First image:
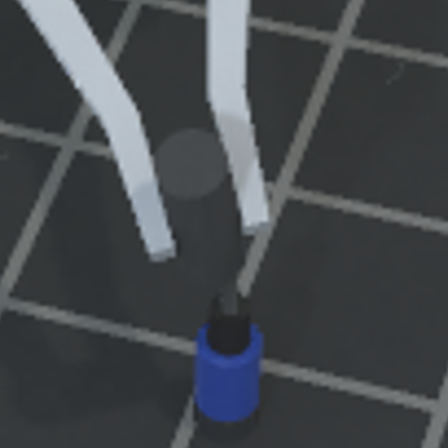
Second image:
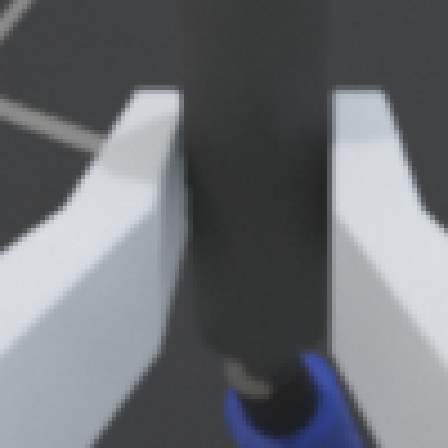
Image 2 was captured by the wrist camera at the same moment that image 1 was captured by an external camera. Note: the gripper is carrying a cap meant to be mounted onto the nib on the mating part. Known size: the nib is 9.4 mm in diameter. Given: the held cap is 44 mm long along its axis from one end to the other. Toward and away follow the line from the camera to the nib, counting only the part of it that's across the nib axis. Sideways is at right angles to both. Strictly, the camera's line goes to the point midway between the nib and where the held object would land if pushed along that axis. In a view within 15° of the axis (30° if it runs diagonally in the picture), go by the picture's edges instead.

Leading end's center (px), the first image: [213, 254]
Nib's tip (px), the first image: [230, 284]
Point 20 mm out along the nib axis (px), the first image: [233, 217]
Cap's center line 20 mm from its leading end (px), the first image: [203, 214]
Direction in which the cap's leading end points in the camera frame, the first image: [0.20, 0.31, 0.93]
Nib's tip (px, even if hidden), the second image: [248, 333]
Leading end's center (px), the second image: [262, 316]
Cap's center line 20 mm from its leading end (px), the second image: [257, 164]
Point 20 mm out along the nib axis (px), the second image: [201, 238]
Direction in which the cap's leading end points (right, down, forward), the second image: [0.00, 0.83, 0.55]
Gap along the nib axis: 7 mm
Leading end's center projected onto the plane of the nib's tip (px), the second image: [278, 348]
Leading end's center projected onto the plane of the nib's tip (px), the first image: [212, 279]
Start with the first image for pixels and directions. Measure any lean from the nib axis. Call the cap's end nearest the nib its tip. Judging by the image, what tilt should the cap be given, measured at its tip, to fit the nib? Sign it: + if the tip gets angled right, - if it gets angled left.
-6°
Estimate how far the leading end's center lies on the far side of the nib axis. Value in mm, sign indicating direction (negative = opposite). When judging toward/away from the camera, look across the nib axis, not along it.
1
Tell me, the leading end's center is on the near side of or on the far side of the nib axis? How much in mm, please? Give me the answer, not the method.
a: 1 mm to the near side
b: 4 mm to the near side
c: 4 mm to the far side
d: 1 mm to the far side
d
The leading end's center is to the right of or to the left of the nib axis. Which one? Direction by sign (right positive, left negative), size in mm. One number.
-4
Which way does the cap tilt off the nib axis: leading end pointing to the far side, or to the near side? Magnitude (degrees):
Far side, 19 degrees
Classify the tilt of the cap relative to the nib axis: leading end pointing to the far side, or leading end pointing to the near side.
Far side
